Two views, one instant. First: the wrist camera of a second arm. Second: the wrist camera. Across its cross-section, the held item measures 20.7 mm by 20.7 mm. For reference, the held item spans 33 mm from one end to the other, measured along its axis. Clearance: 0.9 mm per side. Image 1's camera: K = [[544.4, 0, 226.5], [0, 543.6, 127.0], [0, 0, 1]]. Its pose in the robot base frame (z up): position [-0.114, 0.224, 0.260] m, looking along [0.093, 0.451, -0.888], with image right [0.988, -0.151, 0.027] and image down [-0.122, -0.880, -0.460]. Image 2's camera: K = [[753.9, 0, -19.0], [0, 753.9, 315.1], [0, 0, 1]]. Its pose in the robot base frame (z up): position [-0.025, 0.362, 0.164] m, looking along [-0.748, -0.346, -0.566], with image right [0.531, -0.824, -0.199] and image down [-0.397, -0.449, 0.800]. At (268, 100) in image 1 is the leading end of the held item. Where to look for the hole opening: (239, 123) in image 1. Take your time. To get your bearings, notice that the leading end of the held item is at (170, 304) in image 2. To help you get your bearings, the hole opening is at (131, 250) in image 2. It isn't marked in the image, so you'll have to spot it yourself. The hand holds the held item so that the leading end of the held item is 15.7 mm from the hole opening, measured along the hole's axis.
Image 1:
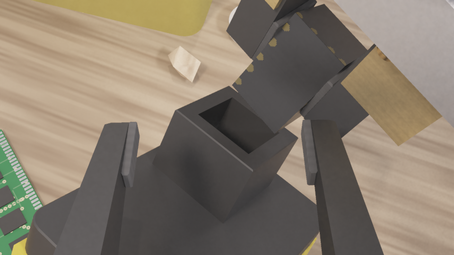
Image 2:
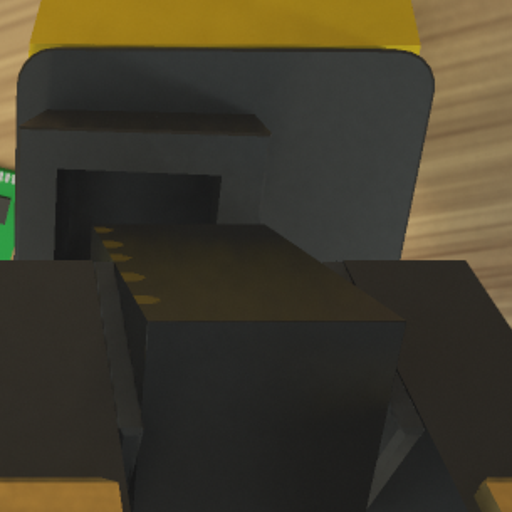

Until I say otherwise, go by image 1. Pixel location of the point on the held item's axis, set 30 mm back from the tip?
(328, 38)

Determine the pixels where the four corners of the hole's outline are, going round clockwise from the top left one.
(197, 114), (232, 97), (279, 132), (248, 154)

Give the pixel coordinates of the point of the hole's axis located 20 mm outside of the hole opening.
(263, 78)

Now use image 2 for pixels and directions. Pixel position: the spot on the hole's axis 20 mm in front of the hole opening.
(122, 294)

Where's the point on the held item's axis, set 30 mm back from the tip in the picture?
(250, 420)

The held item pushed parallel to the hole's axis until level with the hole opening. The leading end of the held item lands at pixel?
(171, 268)

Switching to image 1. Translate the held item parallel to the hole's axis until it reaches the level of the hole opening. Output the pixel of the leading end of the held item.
(249, 135)

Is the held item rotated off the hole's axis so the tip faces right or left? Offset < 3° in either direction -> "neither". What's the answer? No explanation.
Left

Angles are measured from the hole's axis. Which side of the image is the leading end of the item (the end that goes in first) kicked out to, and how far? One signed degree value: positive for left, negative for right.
13°

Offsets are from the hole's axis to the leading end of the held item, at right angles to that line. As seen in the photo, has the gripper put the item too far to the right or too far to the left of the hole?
It has put it too far to the right.

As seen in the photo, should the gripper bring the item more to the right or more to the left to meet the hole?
It should bring it more to the left.

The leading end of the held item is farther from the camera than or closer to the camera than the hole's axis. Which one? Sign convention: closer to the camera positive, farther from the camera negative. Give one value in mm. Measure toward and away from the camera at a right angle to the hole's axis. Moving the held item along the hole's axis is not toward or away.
4.0

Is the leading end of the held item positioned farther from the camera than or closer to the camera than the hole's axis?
Closer

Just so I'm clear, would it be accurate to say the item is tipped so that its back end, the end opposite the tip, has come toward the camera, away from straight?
Yes

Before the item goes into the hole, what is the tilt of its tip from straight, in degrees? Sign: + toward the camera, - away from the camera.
-4°

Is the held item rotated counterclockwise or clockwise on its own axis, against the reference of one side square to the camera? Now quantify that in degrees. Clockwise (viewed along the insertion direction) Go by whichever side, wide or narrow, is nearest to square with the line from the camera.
Clockwise, 9°

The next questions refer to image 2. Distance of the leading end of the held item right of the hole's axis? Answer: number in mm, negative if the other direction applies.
5.9

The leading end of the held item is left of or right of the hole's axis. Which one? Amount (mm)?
Right, 5.9 mm

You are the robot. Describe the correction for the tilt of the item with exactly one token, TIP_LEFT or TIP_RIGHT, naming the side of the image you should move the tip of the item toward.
TIP_RIGHT

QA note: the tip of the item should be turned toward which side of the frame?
Right
